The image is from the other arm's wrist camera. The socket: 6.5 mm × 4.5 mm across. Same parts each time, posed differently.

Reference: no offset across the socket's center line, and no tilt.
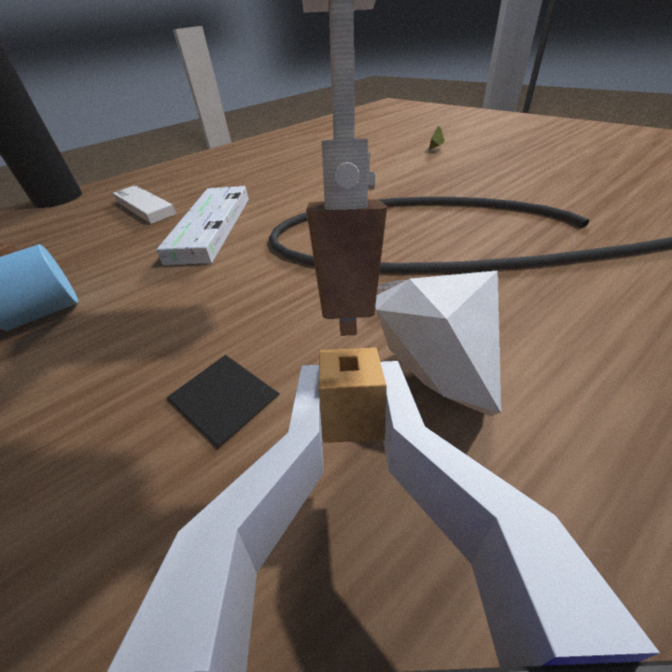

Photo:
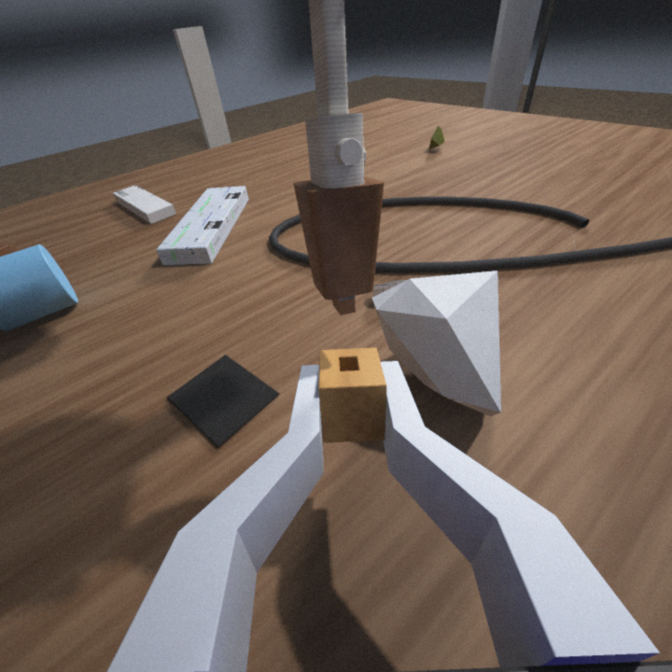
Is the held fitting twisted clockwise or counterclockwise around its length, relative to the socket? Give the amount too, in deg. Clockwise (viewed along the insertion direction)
16° counterclockwise
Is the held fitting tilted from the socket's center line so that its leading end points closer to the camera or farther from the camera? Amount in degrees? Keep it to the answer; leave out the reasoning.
4° farther
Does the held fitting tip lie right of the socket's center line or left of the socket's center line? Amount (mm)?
1 mm left
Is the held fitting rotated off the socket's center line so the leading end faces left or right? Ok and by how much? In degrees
2° right
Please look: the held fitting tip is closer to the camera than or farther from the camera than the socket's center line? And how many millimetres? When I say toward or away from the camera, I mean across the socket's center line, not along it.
3 mm farther
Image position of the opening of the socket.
(348, 363)
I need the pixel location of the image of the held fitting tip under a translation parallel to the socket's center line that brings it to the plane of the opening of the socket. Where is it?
(345, 356)
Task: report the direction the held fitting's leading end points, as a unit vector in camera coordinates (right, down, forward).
[0.07, 0.86, 0.51]
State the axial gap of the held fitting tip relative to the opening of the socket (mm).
13

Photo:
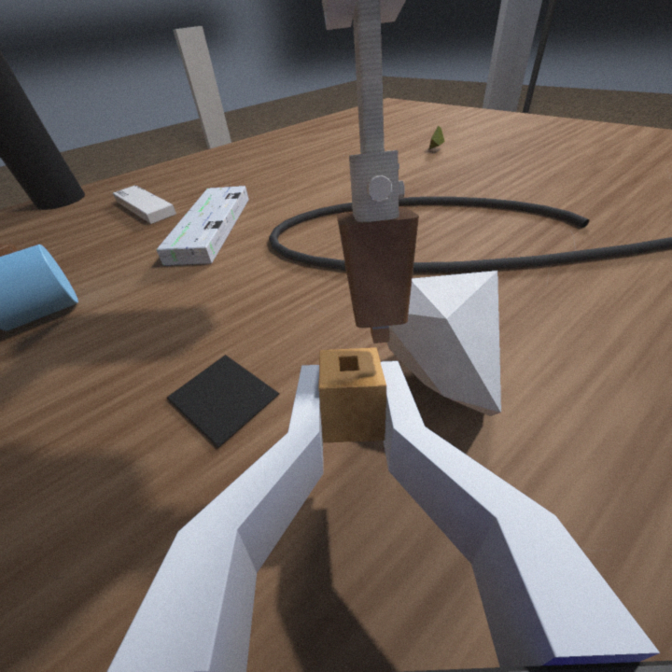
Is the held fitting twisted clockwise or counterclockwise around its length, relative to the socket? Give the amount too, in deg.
0°
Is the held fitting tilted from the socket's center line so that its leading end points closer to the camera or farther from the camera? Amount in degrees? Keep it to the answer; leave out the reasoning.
0°
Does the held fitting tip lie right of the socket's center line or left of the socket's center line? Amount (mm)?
7 mm right
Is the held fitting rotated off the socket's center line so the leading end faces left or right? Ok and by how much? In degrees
3° right
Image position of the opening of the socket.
(348, 363)
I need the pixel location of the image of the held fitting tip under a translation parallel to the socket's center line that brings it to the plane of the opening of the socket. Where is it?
(379, 362)
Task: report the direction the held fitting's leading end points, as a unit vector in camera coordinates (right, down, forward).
[0.10, 0.89, 0.45]
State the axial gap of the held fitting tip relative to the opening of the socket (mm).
7

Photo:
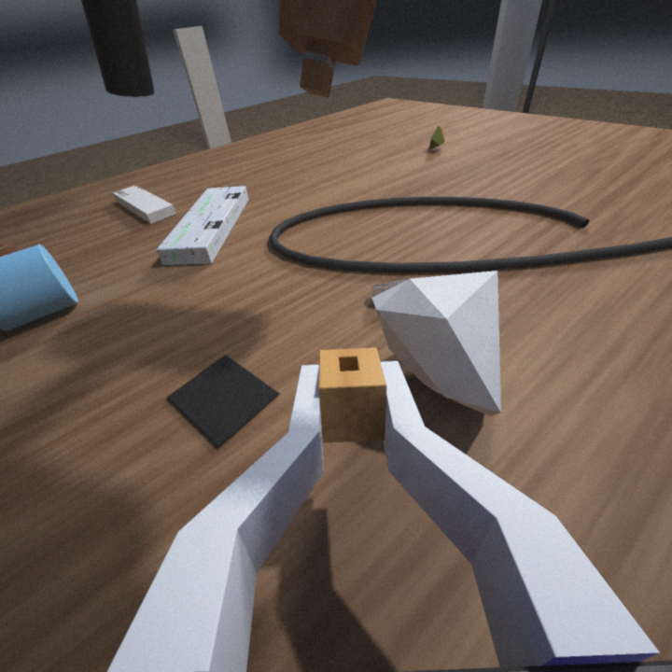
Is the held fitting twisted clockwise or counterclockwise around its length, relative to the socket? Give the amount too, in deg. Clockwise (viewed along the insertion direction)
13° clockwise
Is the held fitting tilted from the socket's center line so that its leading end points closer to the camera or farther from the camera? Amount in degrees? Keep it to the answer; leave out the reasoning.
1° farther
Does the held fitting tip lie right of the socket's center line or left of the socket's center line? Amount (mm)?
5 mm left
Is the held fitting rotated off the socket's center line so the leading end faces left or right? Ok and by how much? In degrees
14° left
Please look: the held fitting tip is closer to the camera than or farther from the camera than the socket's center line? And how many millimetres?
4 mm closer
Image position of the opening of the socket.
(348, 363)
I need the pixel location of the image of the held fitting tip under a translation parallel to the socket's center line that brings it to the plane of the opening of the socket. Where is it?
(329, 372)
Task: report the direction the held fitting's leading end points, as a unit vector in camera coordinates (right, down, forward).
[-0.20, 0.87, 0.45]
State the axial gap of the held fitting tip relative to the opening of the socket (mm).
55

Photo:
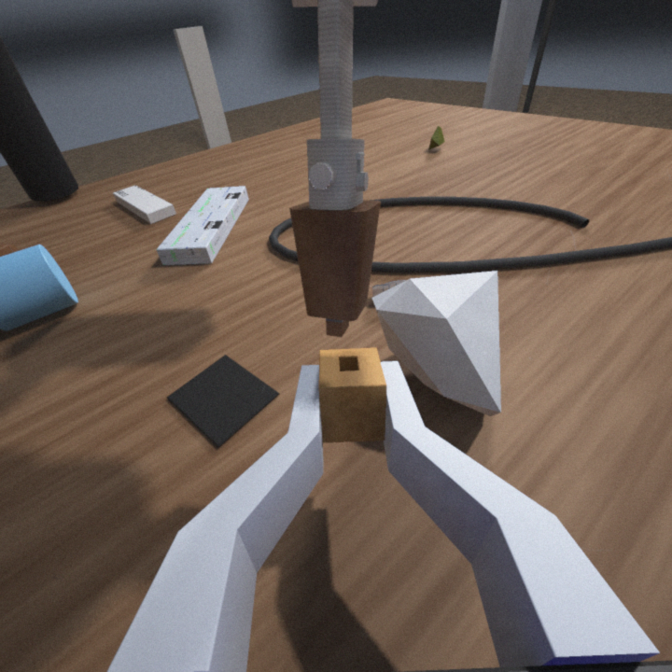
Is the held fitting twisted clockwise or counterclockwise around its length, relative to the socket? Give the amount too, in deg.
19° clockwise
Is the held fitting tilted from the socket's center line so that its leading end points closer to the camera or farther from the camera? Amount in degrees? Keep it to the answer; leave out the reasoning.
1° farther
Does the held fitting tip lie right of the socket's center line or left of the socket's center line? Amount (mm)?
2 mm left
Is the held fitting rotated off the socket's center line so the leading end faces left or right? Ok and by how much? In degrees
2° left
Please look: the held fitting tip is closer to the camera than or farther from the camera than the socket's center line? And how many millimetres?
1 mm closer
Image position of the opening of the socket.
(348, 363)
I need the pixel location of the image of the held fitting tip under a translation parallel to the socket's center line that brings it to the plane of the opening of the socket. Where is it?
(339, 364)
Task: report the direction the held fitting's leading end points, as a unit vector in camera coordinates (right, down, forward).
[0.01, 0.89, 0.46]
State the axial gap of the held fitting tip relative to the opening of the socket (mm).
9

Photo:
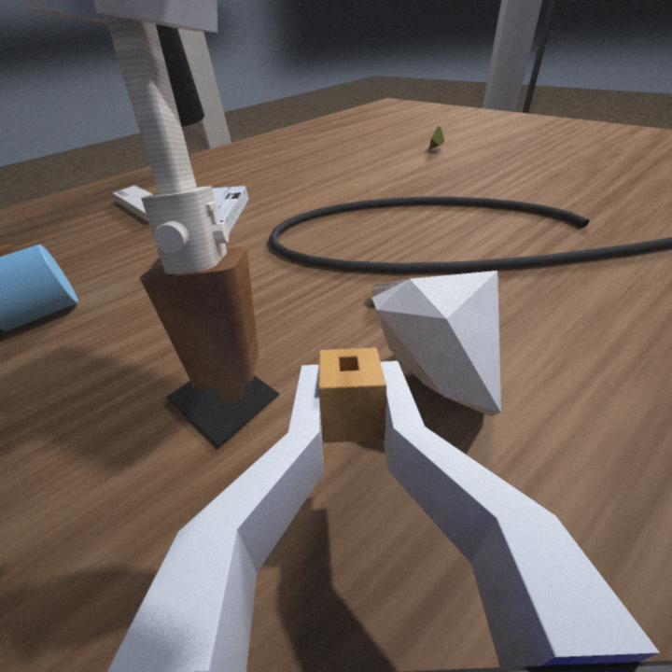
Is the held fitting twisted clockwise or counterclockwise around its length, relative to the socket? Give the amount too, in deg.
2° counterclockwise
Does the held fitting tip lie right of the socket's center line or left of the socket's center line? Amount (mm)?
26 mm left
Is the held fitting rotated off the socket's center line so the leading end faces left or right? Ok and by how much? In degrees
3° right
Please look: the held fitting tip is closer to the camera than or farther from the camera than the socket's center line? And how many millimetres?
11 mm closer
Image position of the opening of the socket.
(348, 363)
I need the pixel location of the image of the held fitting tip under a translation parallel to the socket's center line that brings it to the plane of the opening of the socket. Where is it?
(236, 403)
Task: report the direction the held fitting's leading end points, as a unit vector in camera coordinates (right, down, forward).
[0.10, 0.89, 0.45]
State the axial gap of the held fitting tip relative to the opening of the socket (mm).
3

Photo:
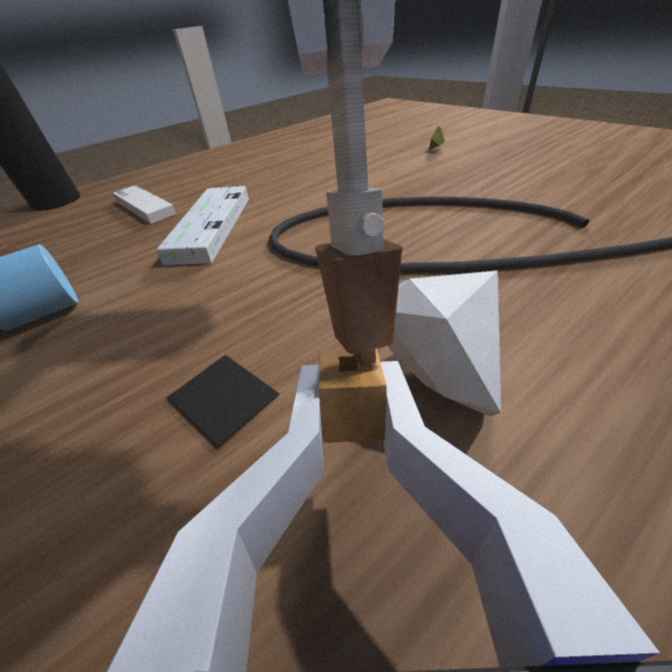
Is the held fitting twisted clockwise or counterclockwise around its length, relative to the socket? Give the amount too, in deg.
18° counterclockwise
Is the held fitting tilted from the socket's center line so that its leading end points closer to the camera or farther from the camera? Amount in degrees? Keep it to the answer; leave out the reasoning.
0°
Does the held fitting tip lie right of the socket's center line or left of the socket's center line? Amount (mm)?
4 mm right
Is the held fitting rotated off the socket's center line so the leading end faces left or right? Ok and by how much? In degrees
4° right
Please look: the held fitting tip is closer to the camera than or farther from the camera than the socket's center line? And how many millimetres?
1 mm farther
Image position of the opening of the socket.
(348, 363)
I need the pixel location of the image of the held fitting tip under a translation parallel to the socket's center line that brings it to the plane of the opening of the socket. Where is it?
(364, 360)
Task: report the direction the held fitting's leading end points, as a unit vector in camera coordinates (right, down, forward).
[0.10, 0.89, 0.45]
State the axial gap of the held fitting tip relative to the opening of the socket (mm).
0

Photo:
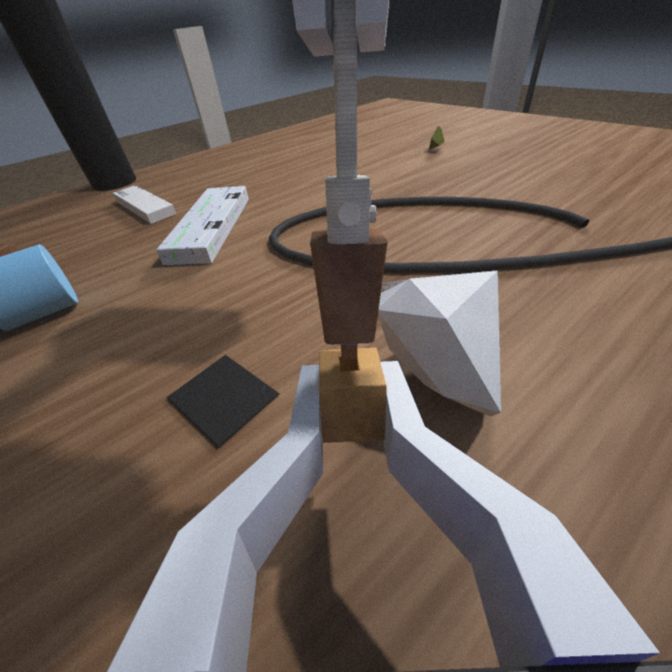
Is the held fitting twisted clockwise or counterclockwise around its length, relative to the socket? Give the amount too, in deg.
0°
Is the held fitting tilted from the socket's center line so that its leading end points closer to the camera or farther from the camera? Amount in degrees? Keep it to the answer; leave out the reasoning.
0°
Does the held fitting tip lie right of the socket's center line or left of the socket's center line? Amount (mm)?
0 mm
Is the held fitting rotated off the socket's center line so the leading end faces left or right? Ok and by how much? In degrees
0°
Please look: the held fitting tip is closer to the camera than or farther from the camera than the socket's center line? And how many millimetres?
0 mm
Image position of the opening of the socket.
(348, 363)
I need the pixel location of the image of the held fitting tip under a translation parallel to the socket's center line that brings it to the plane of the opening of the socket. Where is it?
(348, 363)
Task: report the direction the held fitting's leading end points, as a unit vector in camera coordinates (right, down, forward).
[0.04, 0.89, 0.45]
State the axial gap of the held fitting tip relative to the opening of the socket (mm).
3
